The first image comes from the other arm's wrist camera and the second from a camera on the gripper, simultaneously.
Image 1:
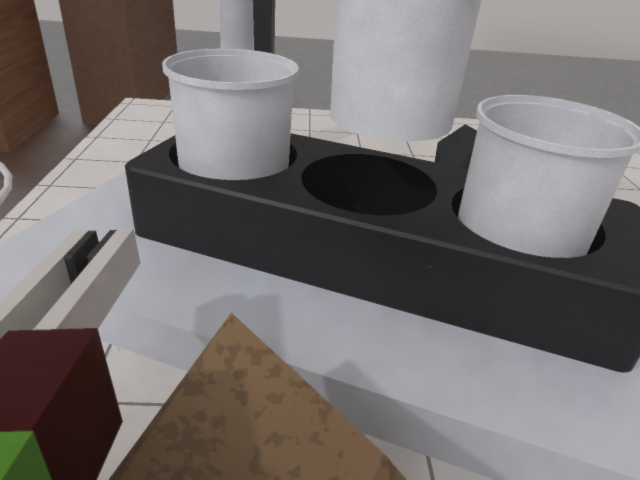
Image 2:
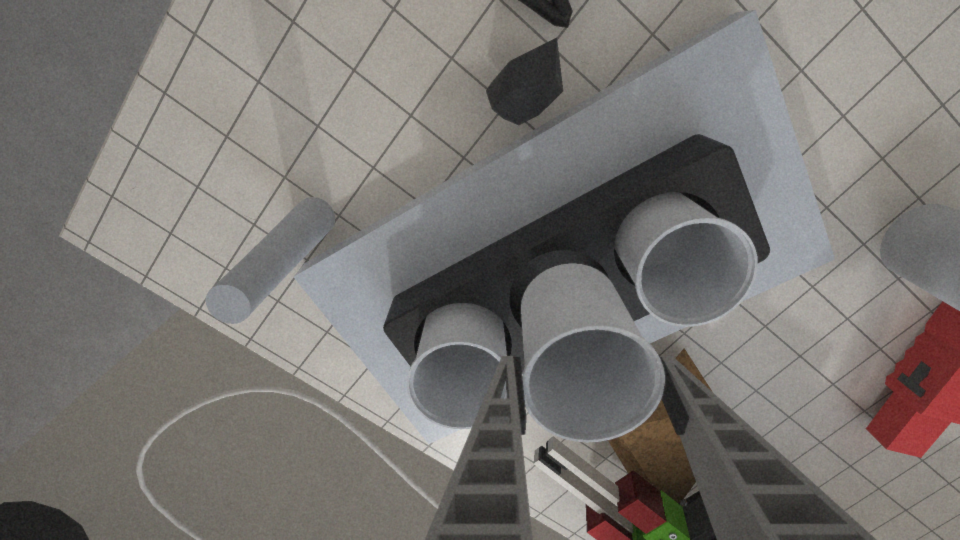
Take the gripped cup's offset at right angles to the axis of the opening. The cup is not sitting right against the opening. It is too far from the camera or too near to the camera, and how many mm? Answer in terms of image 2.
Too near to the camera, by 5.9 mm.

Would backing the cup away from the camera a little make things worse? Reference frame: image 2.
No

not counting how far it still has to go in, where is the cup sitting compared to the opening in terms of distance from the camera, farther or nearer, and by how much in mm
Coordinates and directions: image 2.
nearer, 5.9 mm

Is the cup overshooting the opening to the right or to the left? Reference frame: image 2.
right
